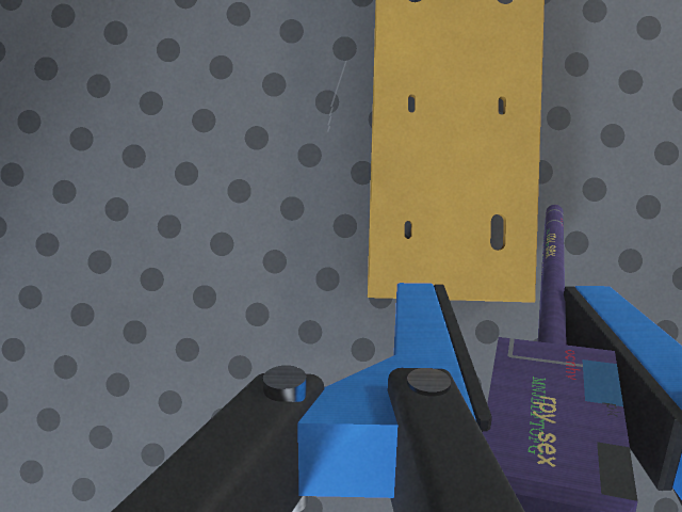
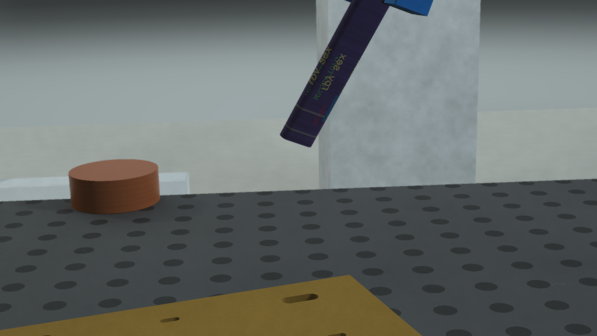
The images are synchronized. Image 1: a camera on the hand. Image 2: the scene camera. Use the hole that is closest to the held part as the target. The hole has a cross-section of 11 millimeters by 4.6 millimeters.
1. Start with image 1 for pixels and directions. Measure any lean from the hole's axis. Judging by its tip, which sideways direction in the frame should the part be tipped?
Left

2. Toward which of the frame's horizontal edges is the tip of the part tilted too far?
Toward the top edge

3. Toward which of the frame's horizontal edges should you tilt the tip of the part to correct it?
Toward the bottom edge
